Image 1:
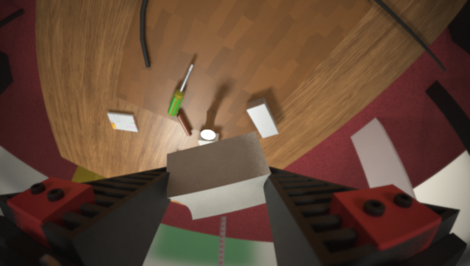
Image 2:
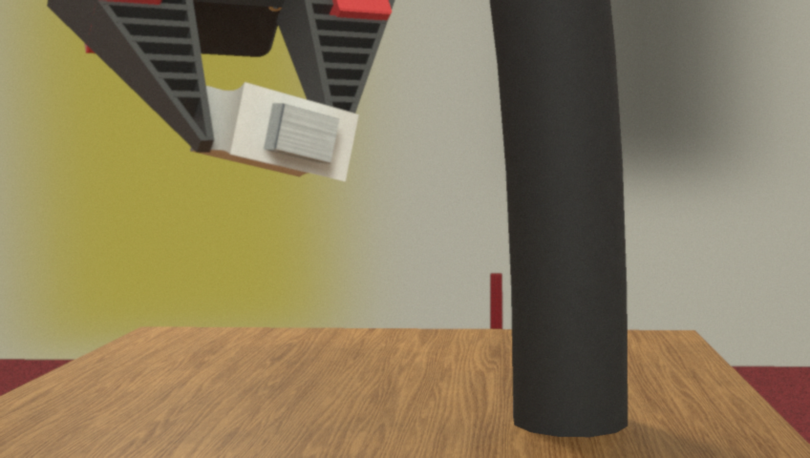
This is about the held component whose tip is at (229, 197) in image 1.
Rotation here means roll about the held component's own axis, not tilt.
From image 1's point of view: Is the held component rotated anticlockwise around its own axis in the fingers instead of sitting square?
Yes
